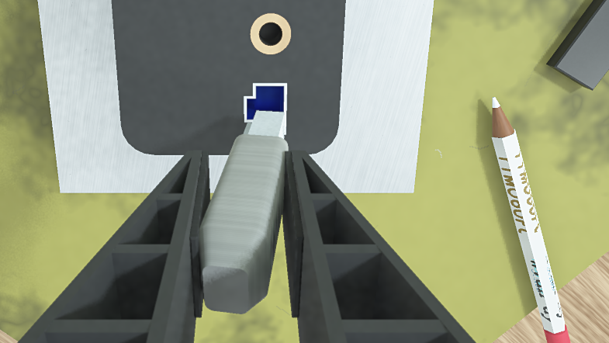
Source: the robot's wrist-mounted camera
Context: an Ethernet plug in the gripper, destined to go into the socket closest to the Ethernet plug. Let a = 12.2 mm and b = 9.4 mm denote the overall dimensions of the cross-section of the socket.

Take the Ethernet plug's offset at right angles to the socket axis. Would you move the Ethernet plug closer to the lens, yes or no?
Yes
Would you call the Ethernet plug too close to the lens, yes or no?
No
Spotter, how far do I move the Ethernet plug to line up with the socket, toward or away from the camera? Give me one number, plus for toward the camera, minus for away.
+3.4 mm
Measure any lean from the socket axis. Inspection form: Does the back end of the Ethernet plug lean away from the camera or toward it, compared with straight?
The back end leans 7° away from the camera.
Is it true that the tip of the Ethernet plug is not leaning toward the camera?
No
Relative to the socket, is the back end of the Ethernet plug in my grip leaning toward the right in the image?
No
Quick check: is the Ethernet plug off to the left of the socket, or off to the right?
It's off to the left.
